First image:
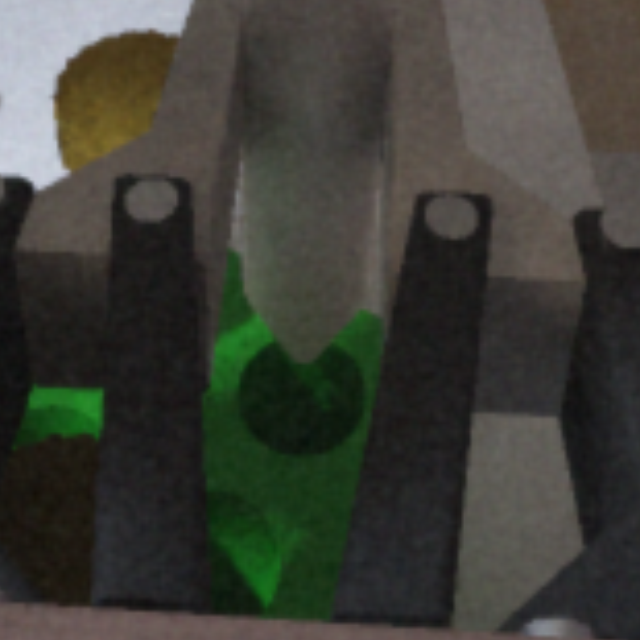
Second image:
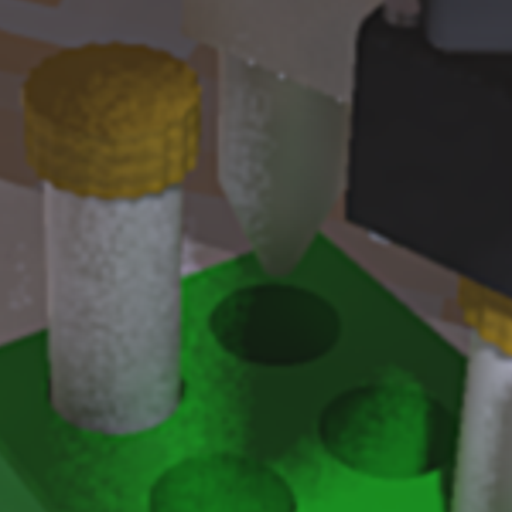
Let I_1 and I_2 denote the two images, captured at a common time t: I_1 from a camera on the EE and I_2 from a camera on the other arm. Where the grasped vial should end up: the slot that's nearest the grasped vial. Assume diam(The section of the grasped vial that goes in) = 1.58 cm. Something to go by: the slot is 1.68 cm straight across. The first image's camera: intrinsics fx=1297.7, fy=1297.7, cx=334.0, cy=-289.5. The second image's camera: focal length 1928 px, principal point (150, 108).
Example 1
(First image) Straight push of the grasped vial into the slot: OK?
Yes. It's lined up and straight, so push it straight in.
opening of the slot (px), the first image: (301, 393)
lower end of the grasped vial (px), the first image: (303, 349)
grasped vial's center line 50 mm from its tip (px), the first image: (316, 57)
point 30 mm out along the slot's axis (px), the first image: (306, 238)
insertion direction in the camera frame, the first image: [-0.03, 0.87, 0.49]
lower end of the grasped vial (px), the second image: (278, 267)
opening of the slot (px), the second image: (275, 323)
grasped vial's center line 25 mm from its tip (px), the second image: (286, 98)
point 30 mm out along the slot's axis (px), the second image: (284, 127)
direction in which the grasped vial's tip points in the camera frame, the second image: [0.00, 0.85, 0.53]
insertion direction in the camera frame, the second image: [0.00, 0.84, 0.54]
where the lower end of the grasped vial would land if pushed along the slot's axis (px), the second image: (275, 323)
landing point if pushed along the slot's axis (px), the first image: (302, 393)
